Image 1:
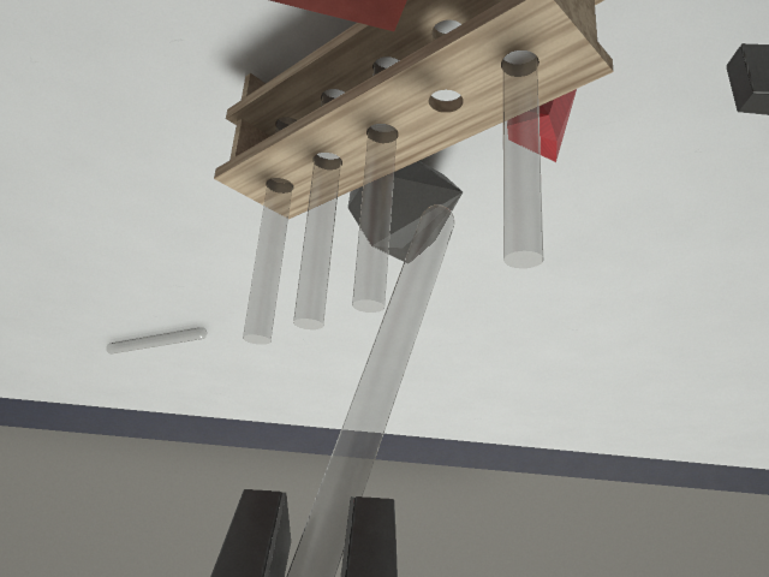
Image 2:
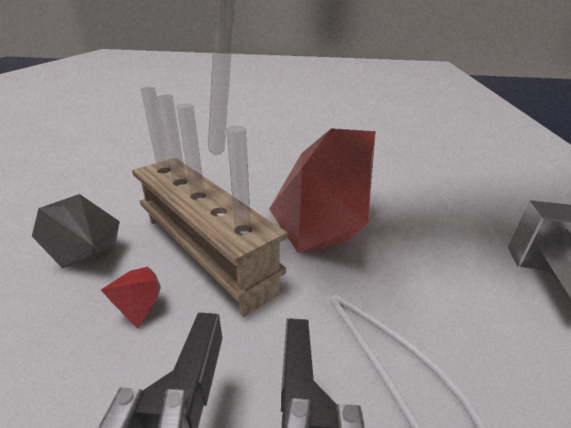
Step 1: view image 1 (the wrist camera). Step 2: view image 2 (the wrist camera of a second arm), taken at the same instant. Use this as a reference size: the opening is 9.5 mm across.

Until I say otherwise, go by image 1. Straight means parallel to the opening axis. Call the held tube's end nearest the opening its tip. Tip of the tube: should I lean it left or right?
Left.
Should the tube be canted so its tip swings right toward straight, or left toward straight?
Left
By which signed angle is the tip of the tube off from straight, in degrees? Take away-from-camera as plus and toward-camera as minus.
+7°
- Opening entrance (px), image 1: (445, 101)
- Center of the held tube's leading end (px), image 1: (442, 209)
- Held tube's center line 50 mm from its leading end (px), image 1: (379, 384)
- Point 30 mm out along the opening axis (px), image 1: (442, 194)
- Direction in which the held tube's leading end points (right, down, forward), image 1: [0.31, -0.81, 0.49]
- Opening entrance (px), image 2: (218, 211)
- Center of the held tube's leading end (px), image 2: (215, 154)
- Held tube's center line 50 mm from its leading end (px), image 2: (222, 50)
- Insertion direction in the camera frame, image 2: [-0.01, 0.84, 0.55]
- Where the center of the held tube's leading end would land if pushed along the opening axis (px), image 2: (221, 211)
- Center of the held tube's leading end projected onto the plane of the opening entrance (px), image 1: (446, 97)
